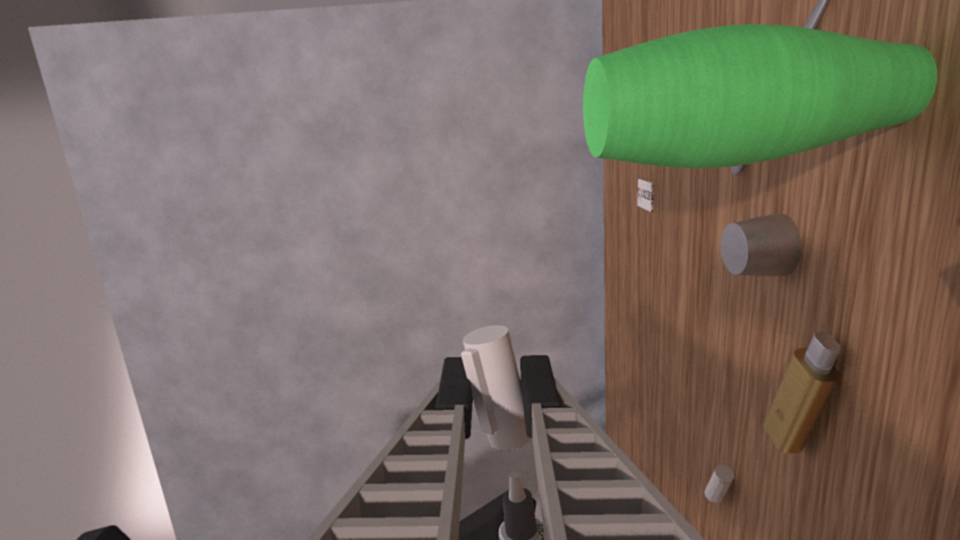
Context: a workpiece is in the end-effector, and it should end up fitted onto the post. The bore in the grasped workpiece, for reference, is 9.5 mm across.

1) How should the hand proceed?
Swing the workpiece's rear end 6° to the right, pivoting on its leading end. Shift the workpiece 3.5 mm nearer to the camera. Then slide it straight on.
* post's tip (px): (514, 474)
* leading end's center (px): (511, 437)
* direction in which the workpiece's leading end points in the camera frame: [0.23, 0.95, 0.22]
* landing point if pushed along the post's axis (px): (514, 466)
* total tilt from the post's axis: 7°
